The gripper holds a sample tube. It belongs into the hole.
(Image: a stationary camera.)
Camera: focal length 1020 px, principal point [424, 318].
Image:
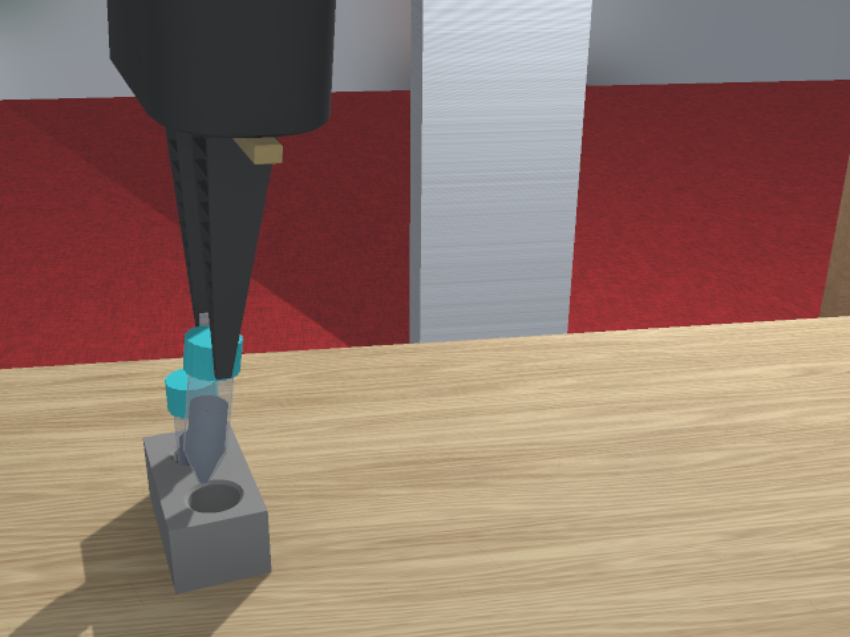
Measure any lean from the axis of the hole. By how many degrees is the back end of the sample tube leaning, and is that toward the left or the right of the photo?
8°, toward the right.

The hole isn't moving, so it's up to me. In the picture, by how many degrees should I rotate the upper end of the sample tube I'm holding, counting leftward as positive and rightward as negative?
8°

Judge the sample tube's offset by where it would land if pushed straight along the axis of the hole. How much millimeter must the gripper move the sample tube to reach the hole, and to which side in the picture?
4.0 mm to the right
